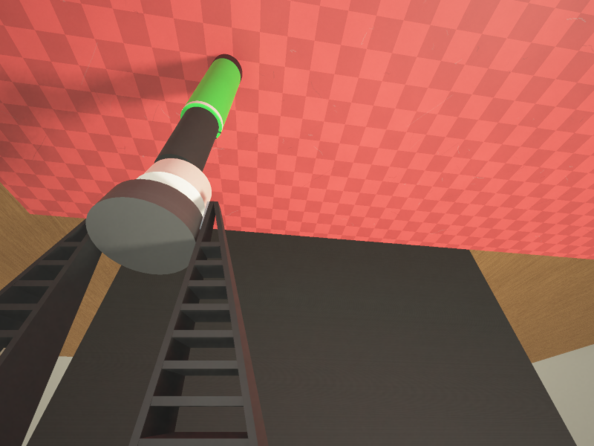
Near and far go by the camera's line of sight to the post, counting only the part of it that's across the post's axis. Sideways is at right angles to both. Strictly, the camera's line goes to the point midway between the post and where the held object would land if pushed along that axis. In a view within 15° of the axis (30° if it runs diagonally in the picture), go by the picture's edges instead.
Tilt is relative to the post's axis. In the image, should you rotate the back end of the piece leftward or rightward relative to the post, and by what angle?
Rightward, 6°
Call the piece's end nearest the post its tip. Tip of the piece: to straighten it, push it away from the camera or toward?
Toward
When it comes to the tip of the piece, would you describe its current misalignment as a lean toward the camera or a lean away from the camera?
Away
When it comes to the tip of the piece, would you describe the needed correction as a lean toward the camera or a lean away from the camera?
Toward
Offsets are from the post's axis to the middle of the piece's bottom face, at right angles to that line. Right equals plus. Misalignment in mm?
4 mm
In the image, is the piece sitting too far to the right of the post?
Yes
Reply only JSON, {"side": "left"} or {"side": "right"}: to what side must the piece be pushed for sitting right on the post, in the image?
{"side": "left"}
